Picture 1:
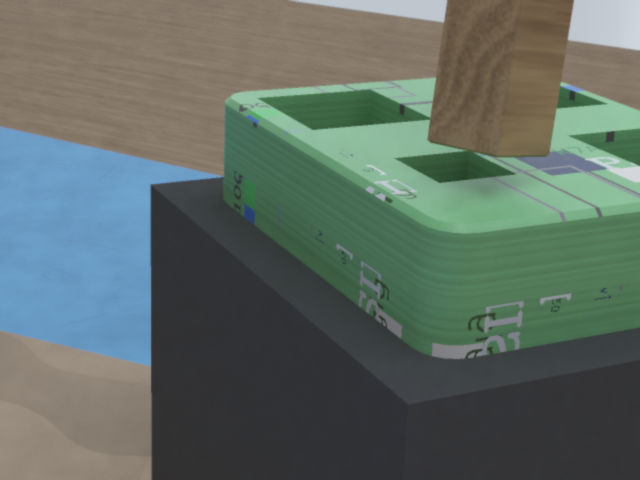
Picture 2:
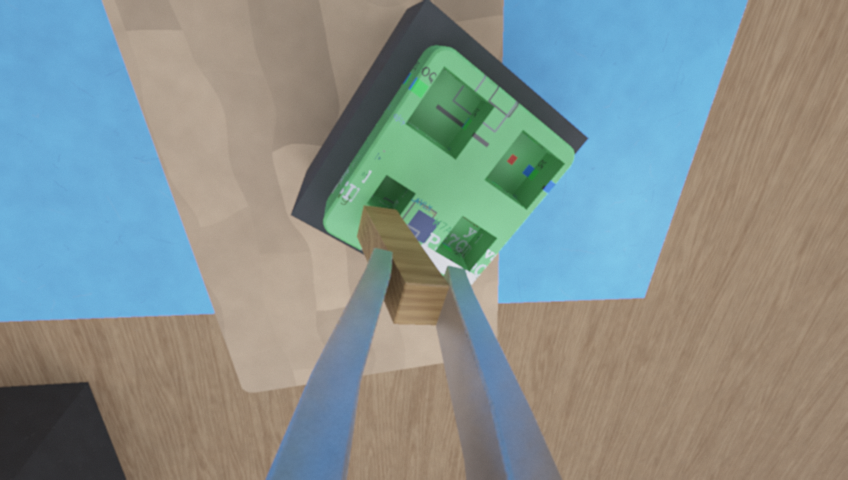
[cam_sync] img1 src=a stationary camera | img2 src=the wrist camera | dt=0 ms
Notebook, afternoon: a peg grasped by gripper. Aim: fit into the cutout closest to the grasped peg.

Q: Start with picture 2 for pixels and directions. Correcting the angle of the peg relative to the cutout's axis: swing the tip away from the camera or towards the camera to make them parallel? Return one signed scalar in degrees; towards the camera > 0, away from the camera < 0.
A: -2

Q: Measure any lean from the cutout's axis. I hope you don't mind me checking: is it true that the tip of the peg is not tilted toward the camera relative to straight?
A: No

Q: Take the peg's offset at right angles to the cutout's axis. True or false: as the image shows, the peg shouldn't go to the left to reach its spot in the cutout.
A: True

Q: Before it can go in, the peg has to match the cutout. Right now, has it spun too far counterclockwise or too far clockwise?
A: counterclockwise

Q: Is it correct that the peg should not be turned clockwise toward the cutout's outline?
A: No

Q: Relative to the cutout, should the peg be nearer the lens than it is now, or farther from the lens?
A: Nearer

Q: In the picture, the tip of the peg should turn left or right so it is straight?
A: right

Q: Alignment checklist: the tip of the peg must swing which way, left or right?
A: right

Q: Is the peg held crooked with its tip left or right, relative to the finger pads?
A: Left

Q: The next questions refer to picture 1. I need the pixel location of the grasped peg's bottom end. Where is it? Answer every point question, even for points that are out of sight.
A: [487, 149]

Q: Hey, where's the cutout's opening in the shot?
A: [454, 166]

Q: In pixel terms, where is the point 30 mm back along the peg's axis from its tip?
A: [506, 27]

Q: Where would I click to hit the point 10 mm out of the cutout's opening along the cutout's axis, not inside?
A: [457, 128]

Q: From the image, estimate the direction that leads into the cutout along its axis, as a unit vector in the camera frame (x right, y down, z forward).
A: [-0.04, 0.94, 0.34]

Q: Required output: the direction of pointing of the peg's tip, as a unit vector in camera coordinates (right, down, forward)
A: [-0.13, 0.97, 0.19]

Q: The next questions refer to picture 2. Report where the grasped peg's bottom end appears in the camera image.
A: [376, 222]

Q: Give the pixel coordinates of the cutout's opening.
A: [391, 198]

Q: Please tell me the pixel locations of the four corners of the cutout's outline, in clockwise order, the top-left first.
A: [386, 174], [416, 193], [396, 221], [366, 203]

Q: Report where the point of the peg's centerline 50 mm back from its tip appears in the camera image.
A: [396, 259]

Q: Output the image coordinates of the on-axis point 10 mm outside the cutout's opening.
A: [392, 204]

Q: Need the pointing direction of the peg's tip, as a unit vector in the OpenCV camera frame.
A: [-0.32, -0.43, 0.85]

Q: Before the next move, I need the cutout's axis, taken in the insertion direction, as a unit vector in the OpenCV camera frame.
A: [-0.15, -0.44, 0.89]

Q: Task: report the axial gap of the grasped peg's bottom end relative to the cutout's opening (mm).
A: 9.0 mm

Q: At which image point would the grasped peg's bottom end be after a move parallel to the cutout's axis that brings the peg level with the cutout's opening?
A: [375, 217]

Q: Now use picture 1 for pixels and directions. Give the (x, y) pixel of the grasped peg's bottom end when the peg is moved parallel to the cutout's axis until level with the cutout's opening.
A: [485, 184]
